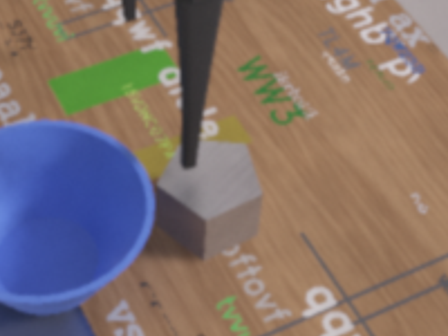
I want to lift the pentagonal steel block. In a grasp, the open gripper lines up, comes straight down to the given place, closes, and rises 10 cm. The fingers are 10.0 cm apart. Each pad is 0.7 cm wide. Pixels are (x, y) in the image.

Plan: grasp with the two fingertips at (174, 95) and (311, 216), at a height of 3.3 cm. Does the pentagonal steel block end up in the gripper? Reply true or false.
false
